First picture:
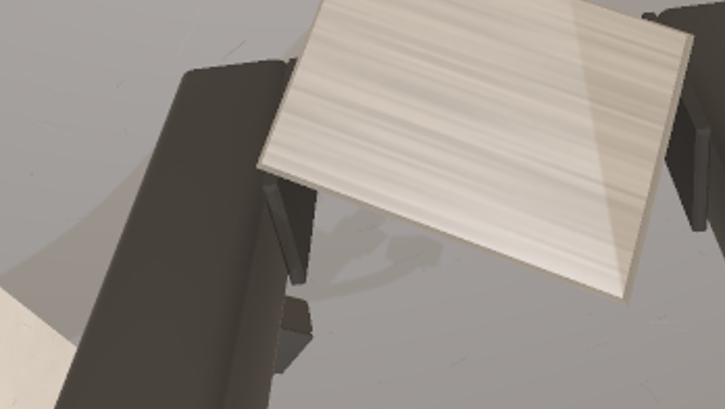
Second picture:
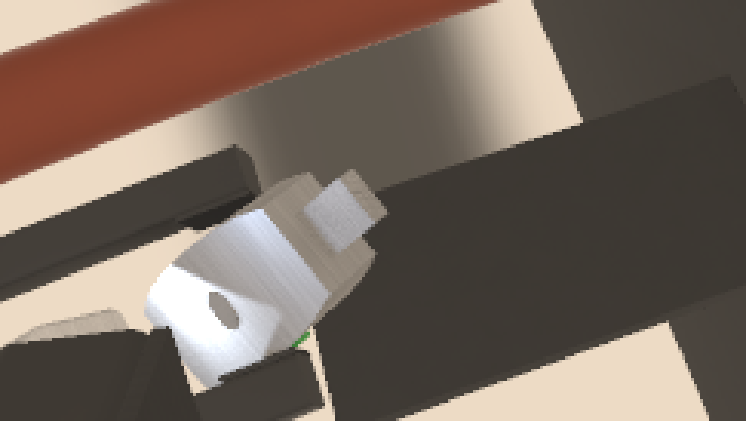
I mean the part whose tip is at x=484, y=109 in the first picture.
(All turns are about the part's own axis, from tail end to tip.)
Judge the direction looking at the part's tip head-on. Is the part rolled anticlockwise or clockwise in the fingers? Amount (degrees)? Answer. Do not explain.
Anticlockwise, 26°
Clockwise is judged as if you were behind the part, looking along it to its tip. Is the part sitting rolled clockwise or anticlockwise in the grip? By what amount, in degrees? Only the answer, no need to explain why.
Clockwise, 26°
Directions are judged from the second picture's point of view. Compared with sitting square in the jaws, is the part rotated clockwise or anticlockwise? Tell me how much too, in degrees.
Anticlockwise, 26°
